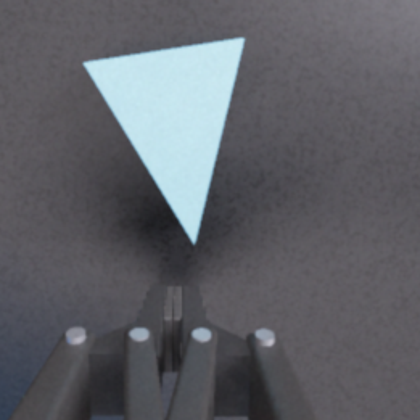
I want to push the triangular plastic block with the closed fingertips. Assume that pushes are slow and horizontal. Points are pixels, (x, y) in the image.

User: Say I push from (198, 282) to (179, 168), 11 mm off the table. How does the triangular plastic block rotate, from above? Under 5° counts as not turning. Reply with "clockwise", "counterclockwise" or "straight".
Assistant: straight
